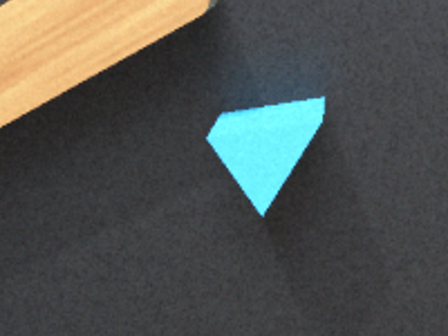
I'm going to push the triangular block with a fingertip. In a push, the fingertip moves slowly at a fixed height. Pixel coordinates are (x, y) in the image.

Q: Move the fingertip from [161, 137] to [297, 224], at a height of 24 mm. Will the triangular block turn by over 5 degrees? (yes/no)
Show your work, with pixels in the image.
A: In the image, it goes mostly right.
The center of mass is at [267, 145]. Projected to the push's height, it's at [266, 150].
The push's line passes below the center of mass.
Pushing right, below the center of mass, turns it counterclockwise.
Answer: yes
